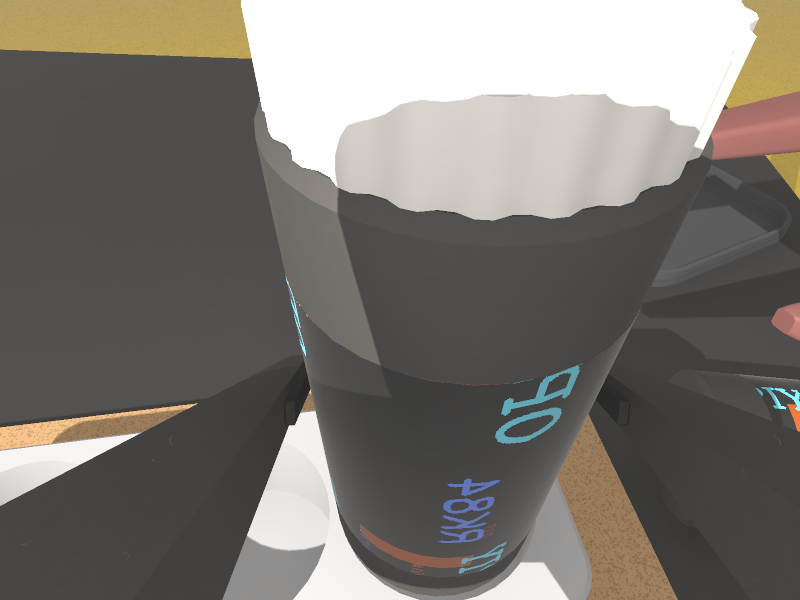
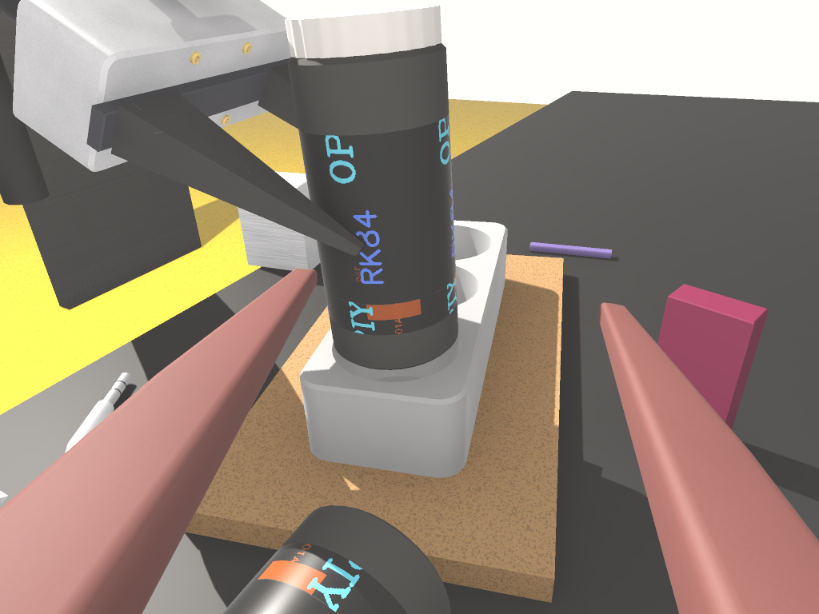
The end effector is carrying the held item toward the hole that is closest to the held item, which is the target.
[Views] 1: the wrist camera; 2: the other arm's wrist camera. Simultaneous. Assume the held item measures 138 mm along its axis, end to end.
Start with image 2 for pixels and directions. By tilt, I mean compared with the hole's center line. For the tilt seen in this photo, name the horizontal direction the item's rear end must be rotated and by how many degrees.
Right, 2.6°
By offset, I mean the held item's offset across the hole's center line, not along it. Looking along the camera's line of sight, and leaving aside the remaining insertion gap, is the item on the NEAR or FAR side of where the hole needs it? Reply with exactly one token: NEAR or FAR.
FAR
